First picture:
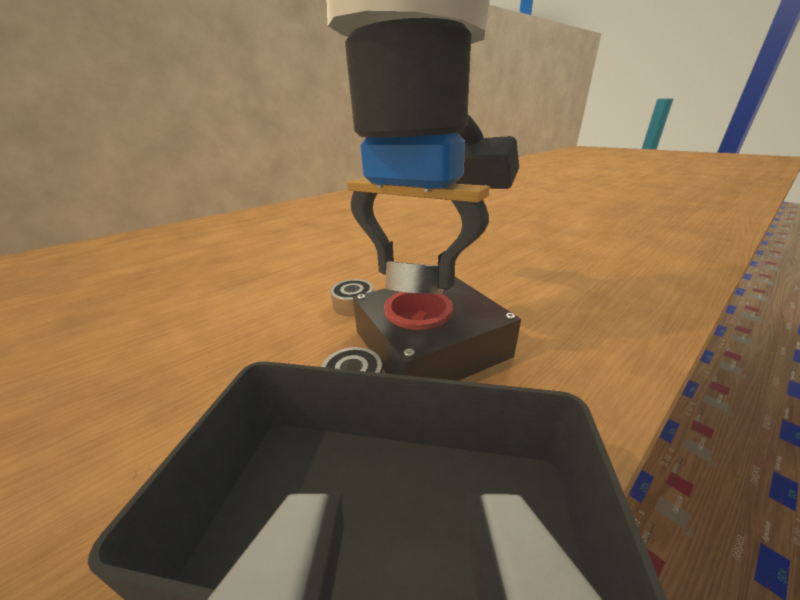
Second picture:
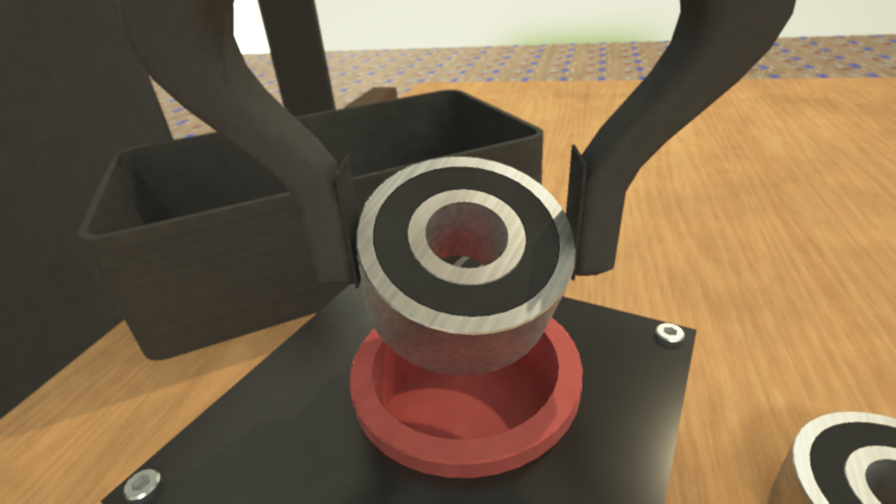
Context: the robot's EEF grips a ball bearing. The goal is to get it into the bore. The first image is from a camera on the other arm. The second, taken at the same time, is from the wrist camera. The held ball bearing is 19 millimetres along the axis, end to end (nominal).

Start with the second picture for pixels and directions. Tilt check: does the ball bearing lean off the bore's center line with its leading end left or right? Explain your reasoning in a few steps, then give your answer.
Leading end at (458, 285)
10 mm back along its center line: (462, 259)
If it were straight, that would be at (456, 245)
The difference has a component of 5.9 px right
At about 4.91 px/mm, that's 5.9 / 4.91 = 1.2 mm
Its back end leans asin(1.2 / 10) = 7° that way, so its leading end points left
Answer: left

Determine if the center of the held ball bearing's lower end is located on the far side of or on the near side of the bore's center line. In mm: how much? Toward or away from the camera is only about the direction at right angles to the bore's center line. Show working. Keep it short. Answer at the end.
The second picture: leading end at (458, 285), bore at (464, 360)
The first picture: leading end at (413, 290), bore at (418, 304)
Let g be the gap along the axis, d the offset away from the second picture's camera, and s the offset to the right in the second picture
s ≈ 0.1 mm
In the second picture it looks 16.0 mm out along the axis: 0.71 g + 0.7 d = 16.0
In the first picture it looks 10.6 mm out along the axis: 0.86 g - 0.45 d + 0.25 s = 10.6
Solving: g = 15.8 mm, d = 6.8 mm
Answer: far side, 6.8 mm

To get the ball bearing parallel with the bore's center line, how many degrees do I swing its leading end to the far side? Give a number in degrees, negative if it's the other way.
-23
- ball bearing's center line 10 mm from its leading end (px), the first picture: (414, 275)
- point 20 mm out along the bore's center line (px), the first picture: (418, 281)
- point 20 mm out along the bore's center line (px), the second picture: (458, 288)
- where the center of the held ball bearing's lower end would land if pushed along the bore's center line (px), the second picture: (463, 339)
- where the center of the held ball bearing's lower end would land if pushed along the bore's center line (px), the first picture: (413, 308)

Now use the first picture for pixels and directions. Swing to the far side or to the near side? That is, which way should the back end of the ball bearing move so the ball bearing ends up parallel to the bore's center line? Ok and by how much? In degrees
near side, 23°
